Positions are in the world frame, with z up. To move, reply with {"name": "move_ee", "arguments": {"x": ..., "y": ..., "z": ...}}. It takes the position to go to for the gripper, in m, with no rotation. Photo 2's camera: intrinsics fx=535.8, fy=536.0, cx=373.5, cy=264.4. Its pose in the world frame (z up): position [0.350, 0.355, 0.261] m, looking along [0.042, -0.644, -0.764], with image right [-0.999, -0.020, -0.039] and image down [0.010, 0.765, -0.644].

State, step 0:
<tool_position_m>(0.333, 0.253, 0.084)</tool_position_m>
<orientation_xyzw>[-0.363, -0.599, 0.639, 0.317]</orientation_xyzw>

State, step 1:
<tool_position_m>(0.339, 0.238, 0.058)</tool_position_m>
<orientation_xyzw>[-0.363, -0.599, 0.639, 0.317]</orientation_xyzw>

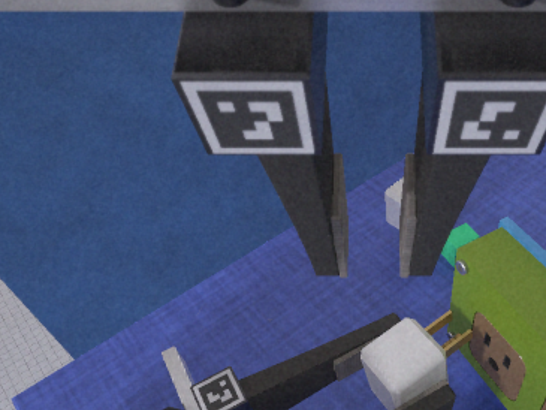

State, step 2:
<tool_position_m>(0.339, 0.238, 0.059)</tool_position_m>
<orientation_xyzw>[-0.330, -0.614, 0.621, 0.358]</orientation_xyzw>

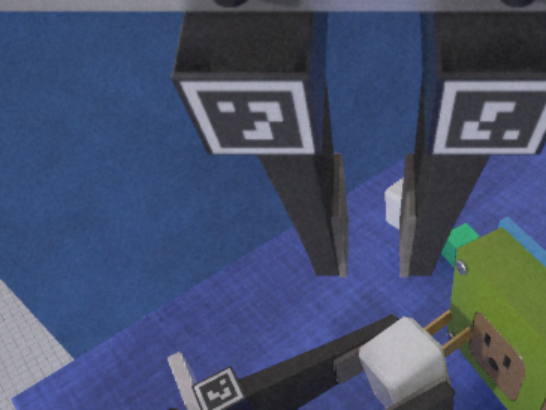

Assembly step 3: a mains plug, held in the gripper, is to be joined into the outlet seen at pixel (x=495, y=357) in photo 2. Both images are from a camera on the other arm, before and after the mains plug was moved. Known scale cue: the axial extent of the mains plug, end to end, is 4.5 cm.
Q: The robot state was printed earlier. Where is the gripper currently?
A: (0.339, 0.238, 0.059)

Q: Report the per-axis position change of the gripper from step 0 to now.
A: (0.006, -0.015, -0.025)
